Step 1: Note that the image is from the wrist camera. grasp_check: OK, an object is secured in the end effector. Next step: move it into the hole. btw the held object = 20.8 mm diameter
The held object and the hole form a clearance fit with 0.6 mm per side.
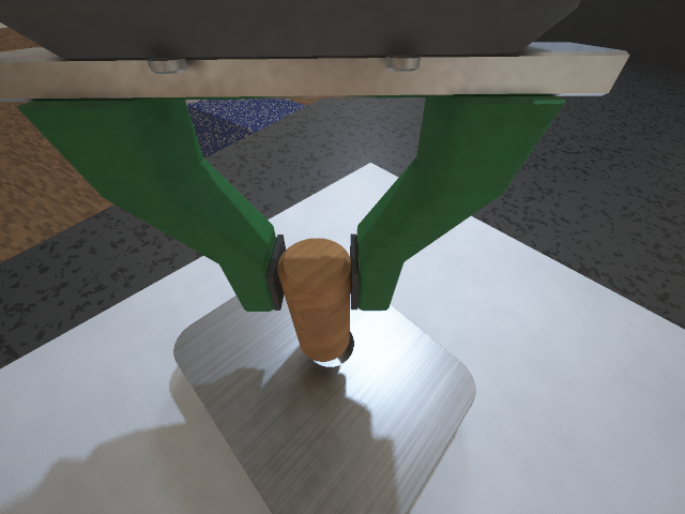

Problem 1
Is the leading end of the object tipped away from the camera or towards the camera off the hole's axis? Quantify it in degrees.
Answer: 0°
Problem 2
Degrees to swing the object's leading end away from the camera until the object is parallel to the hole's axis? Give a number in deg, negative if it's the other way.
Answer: 0
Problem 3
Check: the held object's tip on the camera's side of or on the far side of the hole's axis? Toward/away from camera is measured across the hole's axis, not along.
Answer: Camera's side
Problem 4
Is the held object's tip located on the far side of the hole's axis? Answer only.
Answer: No
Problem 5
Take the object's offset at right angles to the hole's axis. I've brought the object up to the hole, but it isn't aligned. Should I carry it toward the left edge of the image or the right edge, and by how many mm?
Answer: The right edge, 2.6 mm
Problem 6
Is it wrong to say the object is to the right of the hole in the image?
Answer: Yes
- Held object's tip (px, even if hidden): [324, 338]
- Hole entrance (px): [330, 342]
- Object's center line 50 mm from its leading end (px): [314, 262]
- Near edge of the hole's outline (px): [328, 366]
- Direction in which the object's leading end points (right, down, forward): [0.01, 0.65, 0.76]
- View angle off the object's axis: 24°
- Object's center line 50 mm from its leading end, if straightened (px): [328, 262]
